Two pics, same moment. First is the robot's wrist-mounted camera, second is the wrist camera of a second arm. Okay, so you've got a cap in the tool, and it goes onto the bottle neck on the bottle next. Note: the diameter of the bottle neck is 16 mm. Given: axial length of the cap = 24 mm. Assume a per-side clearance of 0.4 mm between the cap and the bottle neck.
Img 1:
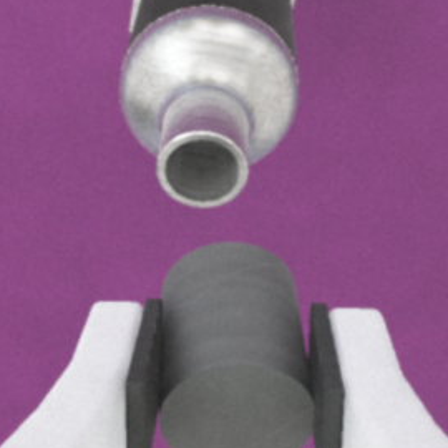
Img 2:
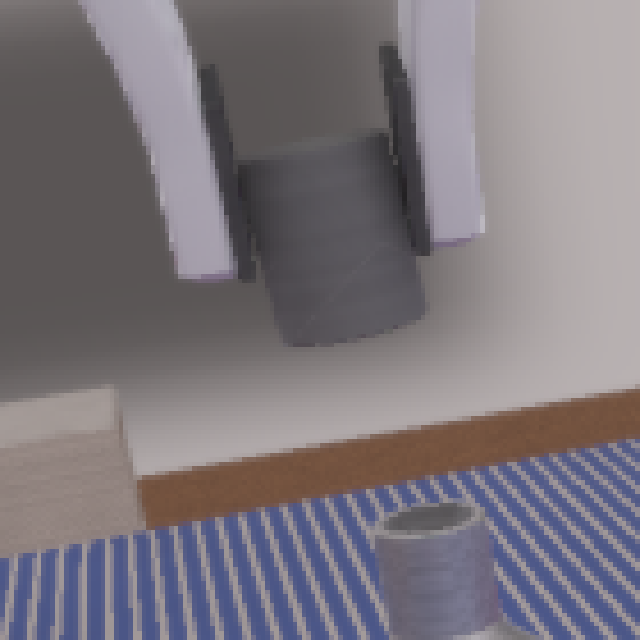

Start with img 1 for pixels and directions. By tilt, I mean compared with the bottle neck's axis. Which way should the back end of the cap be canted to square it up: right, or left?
It should be canted left.
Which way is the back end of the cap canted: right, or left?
It's canted right.
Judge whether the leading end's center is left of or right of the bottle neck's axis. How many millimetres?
right, 5.4 mm
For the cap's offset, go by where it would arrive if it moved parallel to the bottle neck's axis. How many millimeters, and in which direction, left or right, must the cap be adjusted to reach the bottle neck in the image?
5.4 mm, left
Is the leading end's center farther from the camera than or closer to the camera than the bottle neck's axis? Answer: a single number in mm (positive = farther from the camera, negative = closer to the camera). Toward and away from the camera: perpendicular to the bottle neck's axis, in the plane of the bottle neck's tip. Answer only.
3.6
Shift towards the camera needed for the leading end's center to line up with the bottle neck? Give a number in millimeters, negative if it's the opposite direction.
3.6
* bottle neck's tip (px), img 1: (201, 171)
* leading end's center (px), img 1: (228, 293)
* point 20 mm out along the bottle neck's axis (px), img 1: (195, 242)
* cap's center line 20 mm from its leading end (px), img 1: (235, 394)
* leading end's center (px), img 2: (355, 326)
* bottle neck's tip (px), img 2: (428, 518)
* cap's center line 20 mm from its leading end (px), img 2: (318, 177)
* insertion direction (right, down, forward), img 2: [0.11, 0.93, 0.34]
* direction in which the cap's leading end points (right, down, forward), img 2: [0.18, 0.92, 0.35]
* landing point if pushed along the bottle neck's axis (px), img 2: (388, 517)
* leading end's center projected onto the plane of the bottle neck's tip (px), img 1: (231, 190)
